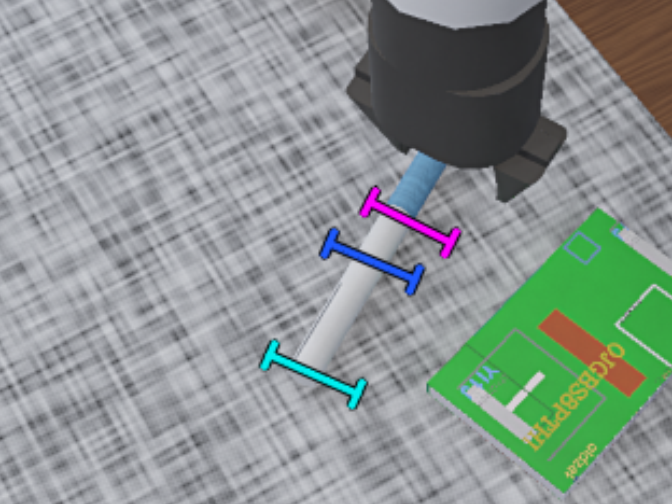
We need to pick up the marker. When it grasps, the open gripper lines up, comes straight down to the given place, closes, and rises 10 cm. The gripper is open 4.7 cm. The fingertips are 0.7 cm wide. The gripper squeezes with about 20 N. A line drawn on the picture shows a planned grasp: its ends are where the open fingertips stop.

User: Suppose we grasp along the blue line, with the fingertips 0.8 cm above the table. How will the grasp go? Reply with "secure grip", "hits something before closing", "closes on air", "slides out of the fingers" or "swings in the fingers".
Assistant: secure grip
